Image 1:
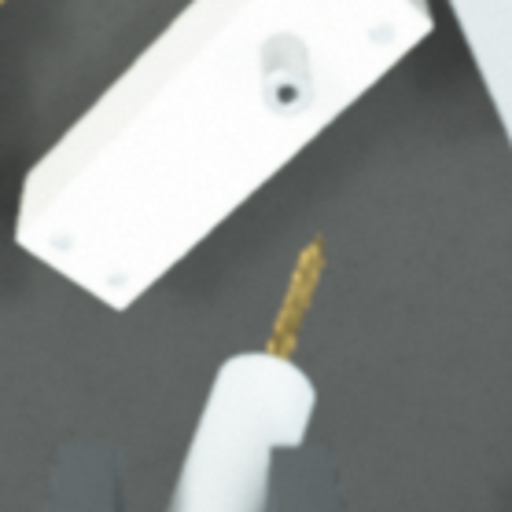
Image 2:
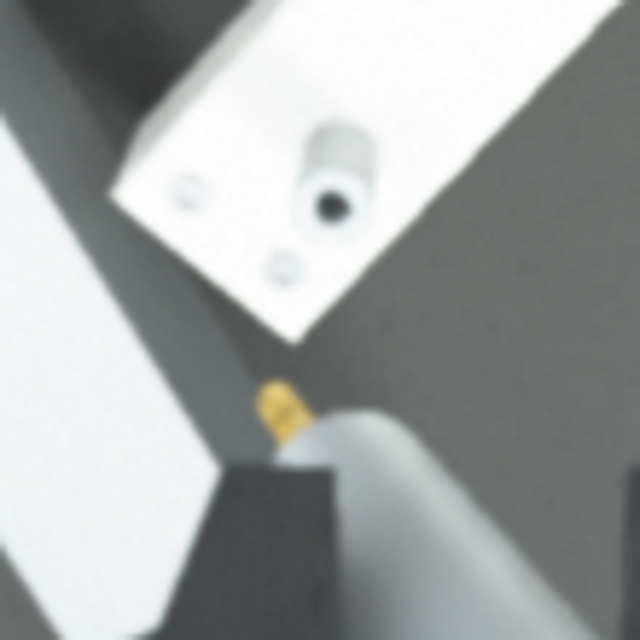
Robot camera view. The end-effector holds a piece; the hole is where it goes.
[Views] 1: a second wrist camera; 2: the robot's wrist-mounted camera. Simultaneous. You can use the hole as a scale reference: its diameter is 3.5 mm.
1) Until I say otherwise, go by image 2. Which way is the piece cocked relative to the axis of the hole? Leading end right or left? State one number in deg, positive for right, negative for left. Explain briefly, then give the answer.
Leading end at [266, 388]
30 mm back along its center line: [366, 525]
If it were straight, that would be at [217, 622]
The difference has a component of 128.2 px right
At about 16.45 px/mm, that's 128.2 / 16.45 = 7.8 mm
Its tail end leans asin(7.8 / 30) = 15° that way, so its leading end points left
So: -15
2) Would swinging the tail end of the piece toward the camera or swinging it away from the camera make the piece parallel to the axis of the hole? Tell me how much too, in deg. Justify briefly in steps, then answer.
Leading end at [266, 388]
30 mm back along its center line: [366, 525]
If it were straight, that would be at [217, 622]
The difference has a component of 104.5 px toward the camera
At about 14.64 px/mm, that's 104.5 / 14.64 = 7.1 mm
Its tail end leans asin(7.1 / 30) = 14° that way, so its leading end points away from the camera
So: Away, 14°
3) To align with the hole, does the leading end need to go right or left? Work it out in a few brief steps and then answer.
Leading end at [266, 388], hole at [331, 209]
Gap along the axis ≈ 34.5 mm
Pushed straight in, it lands at [304, 206]
Its miss has a component of 27.4 px left
Scale that way ≈ 11.09 px/mm
Offset = 27.4 / 11.09 = 2.5 mm
So: Right
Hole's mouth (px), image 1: [287, 96]
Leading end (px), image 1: [320, 236]
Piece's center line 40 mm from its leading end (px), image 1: [230, 487]
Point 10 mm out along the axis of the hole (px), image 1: [291, 132]
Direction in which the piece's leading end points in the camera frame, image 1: [0.30, -0.78, 0.55]
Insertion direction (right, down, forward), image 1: [0.00, -0.69, 0.73]
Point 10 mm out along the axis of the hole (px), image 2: [323, 255]
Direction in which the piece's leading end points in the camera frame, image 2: [-0.29, -0.05, 0.95]
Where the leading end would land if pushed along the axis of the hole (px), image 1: [304, 97]
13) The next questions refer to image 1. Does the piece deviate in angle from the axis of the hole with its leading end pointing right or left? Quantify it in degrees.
Right, 19°
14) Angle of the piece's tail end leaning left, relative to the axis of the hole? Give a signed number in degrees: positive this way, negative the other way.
19
